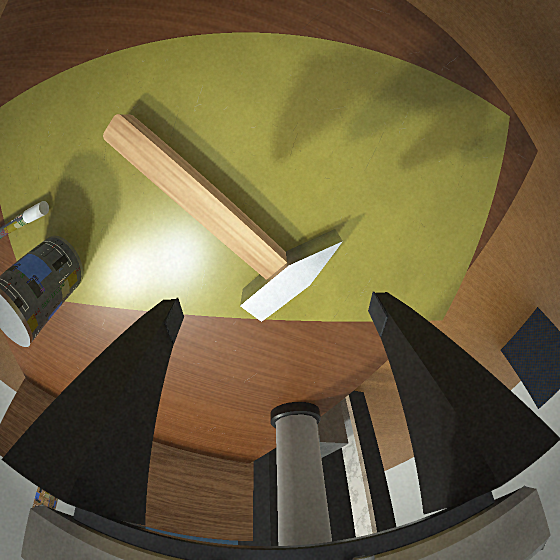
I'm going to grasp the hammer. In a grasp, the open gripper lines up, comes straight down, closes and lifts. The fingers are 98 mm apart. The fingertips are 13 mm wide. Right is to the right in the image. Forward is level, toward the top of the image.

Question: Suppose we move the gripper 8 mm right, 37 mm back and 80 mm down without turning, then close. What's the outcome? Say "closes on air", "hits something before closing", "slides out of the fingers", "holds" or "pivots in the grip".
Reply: closes on air
